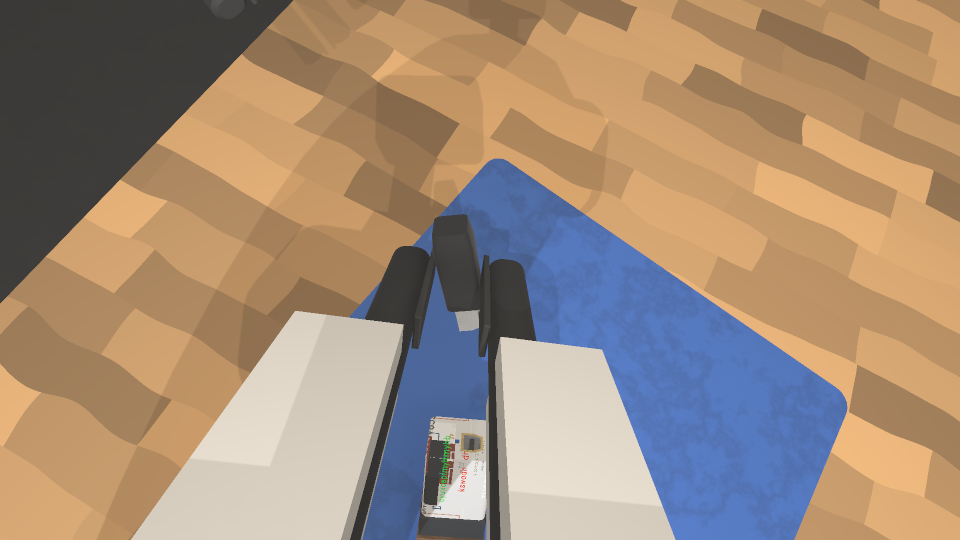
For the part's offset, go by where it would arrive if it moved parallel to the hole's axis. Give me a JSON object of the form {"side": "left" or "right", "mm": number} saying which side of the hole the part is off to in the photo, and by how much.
{"side": "left", "mm": 7}

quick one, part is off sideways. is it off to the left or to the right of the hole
to the left

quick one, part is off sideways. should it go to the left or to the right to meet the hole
to the right

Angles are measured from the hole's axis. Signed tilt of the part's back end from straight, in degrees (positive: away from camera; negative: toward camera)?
-17.1°

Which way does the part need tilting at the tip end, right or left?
Left

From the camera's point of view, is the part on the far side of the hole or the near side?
The near side
